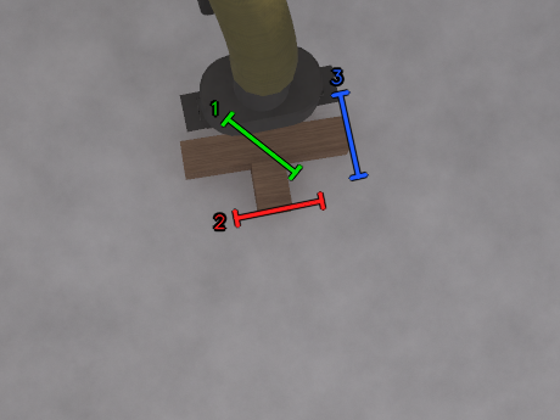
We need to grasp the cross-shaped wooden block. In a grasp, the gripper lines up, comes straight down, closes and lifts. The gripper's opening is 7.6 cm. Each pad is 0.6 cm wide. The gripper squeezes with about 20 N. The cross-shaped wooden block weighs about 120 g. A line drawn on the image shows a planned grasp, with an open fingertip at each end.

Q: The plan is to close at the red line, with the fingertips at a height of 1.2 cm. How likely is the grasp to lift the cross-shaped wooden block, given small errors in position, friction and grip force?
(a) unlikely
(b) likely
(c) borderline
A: b
